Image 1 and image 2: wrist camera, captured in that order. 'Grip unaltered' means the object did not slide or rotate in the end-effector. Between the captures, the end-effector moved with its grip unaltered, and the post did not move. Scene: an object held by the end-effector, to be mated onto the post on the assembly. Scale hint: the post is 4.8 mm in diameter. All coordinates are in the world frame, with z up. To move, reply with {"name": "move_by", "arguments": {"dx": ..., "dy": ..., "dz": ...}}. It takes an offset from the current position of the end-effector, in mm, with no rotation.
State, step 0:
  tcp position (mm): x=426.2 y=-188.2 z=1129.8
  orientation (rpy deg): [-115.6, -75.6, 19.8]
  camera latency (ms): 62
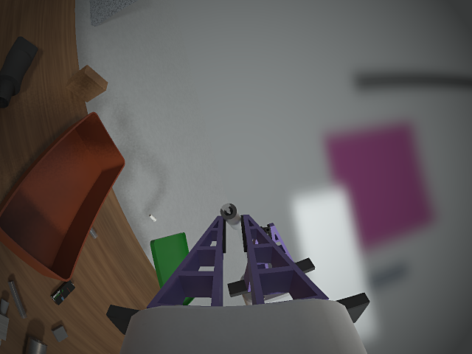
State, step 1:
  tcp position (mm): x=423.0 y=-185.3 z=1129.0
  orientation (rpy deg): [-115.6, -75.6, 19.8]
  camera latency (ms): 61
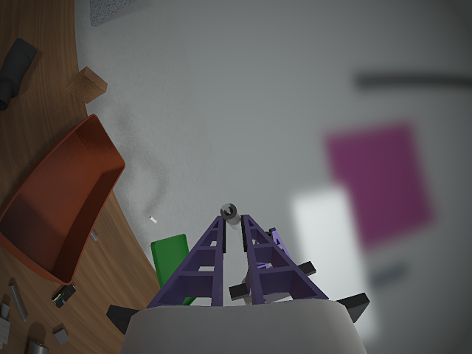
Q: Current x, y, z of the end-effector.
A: x=423.0 y=-185.3 z=1129.0

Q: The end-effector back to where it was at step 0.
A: {"name": "move_by", "arguments": {"dx": 3.2, "dy": -2.9, "dz": 0.8}}
